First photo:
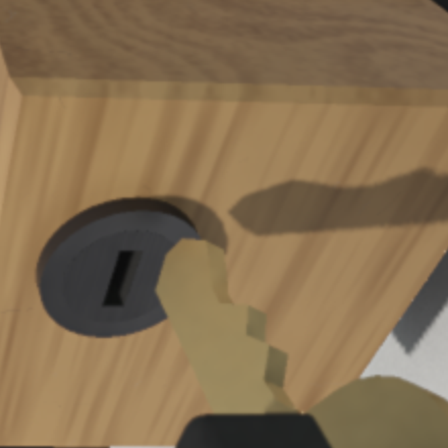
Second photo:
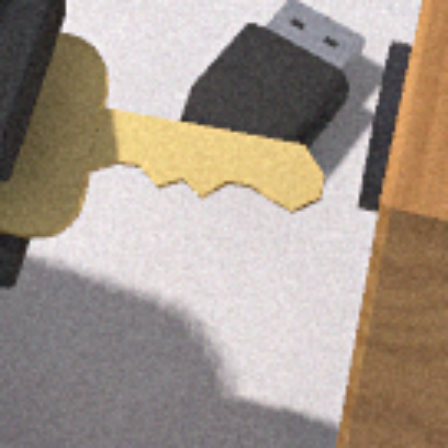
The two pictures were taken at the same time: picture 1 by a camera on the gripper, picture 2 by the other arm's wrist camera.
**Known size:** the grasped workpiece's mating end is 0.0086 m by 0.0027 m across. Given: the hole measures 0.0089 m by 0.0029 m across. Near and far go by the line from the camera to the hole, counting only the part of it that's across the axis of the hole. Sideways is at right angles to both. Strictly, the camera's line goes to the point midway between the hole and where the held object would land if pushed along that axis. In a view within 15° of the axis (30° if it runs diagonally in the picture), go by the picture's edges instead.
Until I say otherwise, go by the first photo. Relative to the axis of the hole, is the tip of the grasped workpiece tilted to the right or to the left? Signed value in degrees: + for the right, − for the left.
-2
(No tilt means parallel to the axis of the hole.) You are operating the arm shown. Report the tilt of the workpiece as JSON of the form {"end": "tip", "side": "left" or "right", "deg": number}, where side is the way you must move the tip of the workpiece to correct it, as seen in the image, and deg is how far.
{"end": "tip", "side": "right", "deg": 2}
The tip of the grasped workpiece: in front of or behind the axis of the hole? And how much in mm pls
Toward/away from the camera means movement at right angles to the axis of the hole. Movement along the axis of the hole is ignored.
In front, 5 mm
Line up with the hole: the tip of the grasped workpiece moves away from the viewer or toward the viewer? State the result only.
Away
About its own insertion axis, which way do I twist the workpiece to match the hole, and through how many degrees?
Counterclockwise, through 27 degrees.
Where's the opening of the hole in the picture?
(121, 279)
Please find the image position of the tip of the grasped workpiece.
(182, 251)
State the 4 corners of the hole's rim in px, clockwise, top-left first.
(119, 250), (143, 250), (123, 306), (101, 305)
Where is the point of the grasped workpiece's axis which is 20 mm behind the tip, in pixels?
(252, 380)
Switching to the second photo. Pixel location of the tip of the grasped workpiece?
(322, 187)
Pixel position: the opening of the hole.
(374, 124)
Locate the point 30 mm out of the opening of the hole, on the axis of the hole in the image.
(128, 71)
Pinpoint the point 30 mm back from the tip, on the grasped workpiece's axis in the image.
(74, 140)
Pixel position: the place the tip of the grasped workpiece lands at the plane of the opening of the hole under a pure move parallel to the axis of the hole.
(359, 196)
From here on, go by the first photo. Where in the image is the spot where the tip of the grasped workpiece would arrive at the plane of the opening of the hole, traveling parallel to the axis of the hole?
(171, 227)
